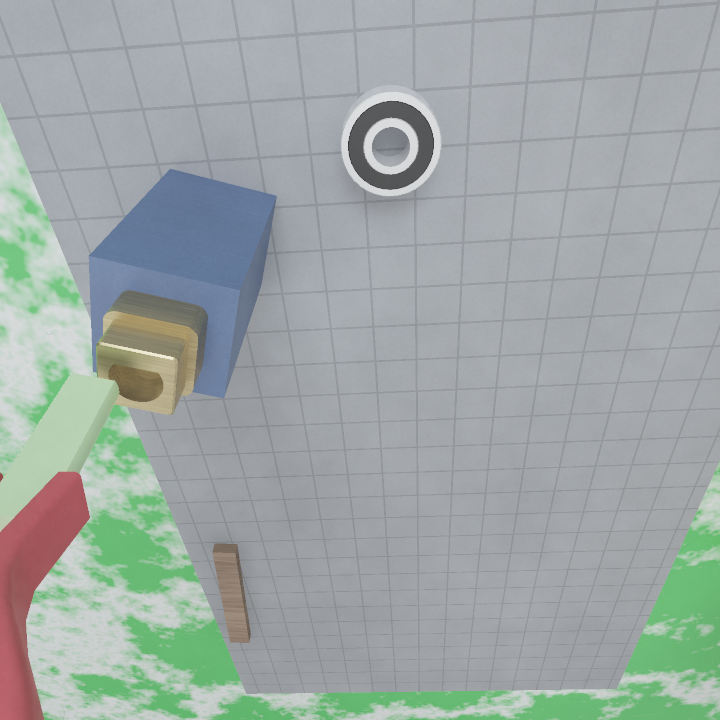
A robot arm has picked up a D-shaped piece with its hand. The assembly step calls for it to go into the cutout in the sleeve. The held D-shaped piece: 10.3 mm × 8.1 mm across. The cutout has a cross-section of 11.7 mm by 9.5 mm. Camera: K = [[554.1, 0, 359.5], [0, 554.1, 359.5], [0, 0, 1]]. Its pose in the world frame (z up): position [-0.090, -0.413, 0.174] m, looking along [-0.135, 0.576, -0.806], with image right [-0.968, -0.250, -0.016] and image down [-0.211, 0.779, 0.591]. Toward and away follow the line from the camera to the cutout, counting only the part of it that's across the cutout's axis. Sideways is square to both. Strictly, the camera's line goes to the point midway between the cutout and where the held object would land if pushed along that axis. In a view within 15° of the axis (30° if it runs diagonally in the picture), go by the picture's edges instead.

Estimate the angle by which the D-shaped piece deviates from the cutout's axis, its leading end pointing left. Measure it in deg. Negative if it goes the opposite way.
2

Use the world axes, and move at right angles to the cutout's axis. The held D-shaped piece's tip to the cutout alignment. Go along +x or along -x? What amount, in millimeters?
-x, 7 mm

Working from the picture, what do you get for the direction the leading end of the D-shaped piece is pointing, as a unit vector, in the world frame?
[0.03, 0.00, -1.00]

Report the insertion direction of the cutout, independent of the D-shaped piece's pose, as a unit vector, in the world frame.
[0.00, 0.00, -1.00]

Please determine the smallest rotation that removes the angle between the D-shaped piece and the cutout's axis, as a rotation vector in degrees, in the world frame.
[0, 2, 0]

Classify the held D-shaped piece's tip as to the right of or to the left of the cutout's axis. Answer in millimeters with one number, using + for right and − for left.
-7

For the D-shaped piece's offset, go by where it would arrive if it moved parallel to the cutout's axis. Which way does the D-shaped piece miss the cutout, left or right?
left

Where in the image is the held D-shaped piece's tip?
[93, 387]

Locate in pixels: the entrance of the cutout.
[136, 381]

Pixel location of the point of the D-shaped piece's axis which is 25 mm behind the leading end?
[39, 481]

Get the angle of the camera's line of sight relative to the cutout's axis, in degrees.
44°

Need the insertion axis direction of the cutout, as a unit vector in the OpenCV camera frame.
[0.02, -0.59, 0.81]

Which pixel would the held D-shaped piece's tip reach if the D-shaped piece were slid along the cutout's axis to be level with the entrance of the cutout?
[102, 373]

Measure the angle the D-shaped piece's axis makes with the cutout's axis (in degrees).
2°
